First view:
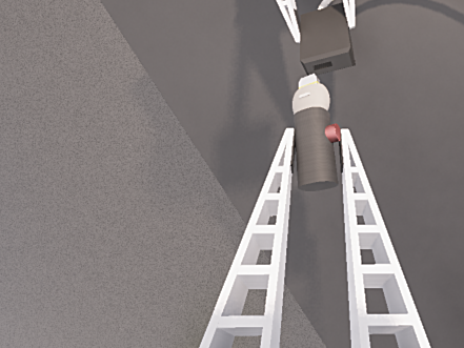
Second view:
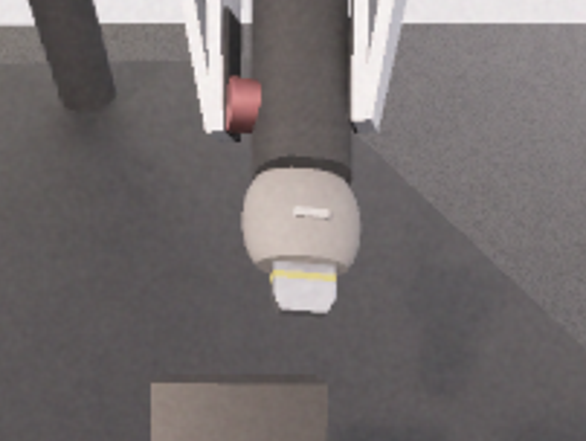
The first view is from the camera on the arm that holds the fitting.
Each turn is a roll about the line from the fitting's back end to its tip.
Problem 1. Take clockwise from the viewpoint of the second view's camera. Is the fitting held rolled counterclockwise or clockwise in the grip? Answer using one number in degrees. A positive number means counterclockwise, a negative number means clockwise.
-27

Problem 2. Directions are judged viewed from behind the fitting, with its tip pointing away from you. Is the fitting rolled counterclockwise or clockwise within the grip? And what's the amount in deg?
counterclockwise, 27°
